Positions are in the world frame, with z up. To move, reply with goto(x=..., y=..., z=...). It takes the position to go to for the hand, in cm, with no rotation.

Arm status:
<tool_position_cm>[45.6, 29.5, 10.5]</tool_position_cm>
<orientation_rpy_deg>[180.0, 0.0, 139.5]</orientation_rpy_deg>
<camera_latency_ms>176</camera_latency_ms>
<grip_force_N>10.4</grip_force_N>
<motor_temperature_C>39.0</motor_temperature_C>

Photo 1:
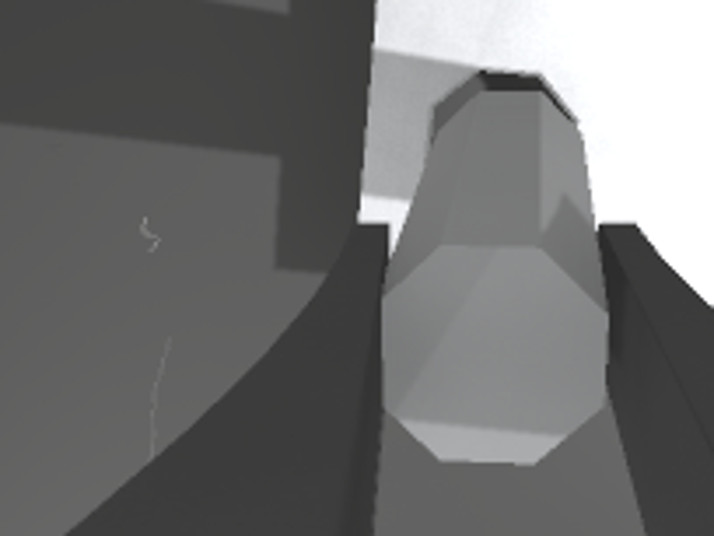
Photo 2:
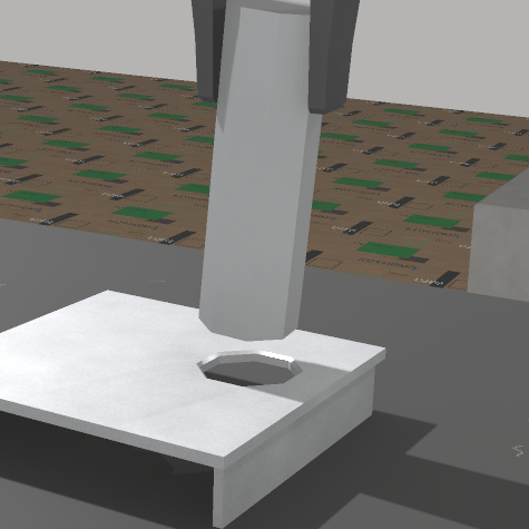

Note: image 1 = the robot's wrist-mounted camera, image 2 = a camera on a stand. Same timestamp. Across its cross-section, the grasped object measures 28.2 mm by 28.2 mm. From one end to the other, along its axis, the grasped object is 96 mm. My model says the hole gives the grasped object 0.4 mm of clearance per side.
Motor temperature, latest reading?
39.0 C

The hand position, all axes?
[45.6, 29.5, 10.5]
